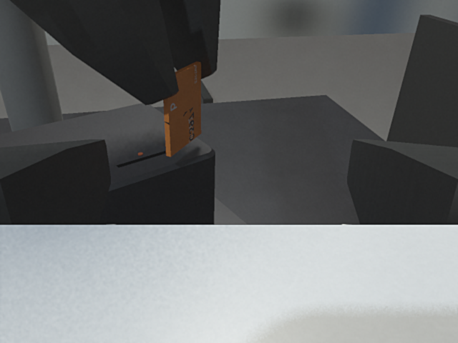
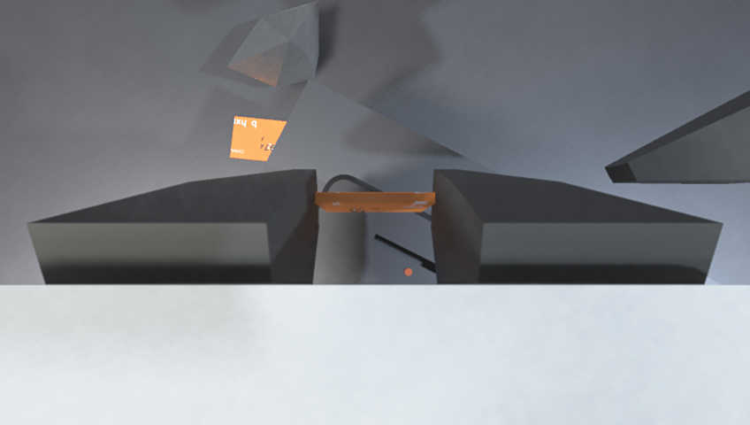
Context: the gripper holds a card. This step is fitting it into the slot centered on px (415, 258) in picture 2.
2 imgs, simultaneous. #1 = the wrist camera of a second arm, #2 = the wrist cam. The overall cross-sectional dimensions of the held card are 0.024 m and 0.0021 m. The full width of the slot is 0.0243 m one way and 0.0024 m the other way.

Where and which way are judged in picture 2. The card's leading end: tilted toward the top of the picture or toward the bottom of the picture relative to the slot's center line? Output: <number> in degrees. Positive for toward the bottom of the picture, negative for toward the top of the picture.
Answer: 0.0
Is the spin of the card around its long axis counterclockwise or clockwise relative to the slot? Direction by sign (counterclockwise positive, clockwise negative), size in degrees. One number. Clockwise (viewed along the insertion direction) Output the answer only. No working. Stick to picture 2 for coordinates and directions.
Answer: 26.7
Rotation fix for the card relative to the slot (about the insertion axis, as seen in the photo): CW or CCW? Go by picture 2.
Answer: CW
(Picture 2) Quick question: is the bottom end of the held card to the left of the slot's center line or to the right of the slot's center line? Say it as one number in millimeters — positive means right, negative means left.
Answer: -10.8
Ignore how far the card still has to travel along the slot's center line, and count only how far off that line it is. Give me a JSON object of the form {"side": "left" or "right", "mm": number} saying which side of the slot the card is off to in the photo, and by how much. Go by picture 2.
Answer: {"side": "left", "mm": 10.8}
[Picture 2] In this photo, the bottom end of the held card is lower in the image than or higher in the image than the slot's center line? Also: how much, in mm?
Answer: Higher, 13.0 mm
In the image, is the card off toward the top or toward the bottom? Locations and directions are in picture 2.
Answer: Top
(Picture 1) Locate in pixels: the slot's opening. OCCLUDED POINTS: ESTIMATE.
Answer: (144, 158)
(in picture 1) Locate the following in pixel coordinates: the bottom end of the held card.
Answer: (184, 144)
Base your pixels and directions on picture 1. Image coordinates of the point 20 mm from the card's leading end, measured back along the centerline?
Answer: (183, 99)
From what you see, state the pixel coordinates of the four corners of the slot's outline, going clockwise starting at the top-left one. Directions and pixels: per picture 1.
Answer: (116, 165), (169, 149), (171, 151), (118, 167)
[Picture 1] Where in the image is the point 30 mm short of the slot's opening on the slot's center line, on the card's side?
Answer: (138, 89)
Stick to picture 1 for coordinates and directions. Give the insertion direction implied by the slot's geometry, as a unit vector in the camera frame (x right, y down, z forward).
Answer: [-0.03, 0.85, 0.53]
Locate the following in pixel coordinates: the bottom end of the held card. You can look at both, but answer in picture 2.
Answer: (374, 208)
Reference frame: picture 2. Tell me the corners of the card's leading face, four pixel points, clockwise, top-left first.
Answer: (327, 203), (421, 203), (421, 212), (327, 212)
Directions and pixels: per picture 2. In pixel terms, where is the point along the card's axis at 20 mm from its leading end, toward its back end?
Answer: (374, 201)
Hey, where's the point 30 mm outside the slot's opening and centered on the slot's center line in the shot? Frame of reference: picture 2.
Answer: (426, 262)
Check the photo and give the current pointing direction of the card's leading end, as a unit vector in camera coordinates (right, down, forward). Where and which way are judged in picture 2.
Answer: [-0.01, 0.06, 1.00]
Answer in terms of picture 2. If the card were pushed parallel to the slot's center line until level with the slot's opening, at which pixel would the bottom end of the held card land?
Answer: (374, 209)
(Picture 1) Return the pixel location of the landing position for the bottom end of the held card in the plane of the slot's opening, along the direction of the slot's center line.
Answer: (185, 154)
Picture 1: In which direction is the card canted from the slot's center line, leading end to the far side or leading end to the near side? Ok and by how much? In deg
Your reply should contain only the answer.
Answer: 0.0°
